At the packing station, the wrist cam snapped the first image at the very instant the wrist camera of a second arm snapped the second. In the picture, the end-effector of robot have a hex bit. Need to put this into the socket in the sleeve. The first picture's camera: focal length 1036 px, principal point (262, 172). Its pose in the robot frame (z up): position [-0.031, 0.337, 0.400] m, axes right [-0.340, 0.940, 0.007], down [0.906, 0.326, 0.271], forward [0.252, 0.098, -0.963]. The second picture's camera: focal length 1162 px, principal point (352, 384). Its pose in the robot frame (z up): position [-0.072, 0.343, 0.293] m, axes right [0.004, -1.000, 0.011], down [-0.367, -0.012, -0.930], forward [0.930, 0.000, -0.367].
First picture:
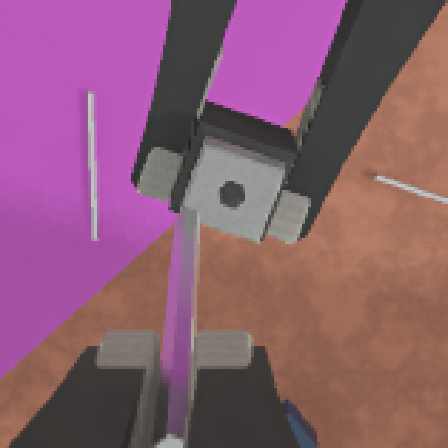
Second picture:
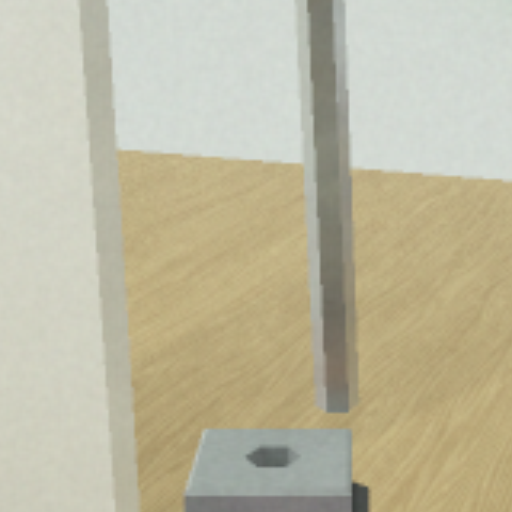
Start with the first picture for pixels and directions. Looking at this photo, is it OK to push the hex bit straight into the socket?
Not yet. Roll the hex bit 2° clockwise, as seen from its rear end. Move the hex bit 6.1 mm to the right and 3.4 mm toward the viewer. Then guide it straight in.
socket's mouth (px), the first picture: (231, 194)
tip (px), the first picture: (187, 217)
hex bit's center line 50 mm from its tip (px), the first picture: (175, 389)
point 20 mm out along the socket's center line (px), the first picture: (230, 240)
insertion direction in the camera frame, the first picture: [-0.02, -0.27, 0.96]
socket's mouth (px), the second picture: (272, 456)
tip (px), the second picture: (337, 407)
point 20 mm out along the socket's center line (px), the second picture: (265, 208)
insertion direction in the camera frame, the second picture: [0.00, 0.93, 0.37]
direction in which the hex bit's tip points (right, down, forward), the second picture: [0.04, 0.94, 0.35]
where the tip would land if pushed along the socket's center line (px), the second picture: (337, 432)
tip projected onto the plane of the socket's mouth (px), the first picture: (188, 212)
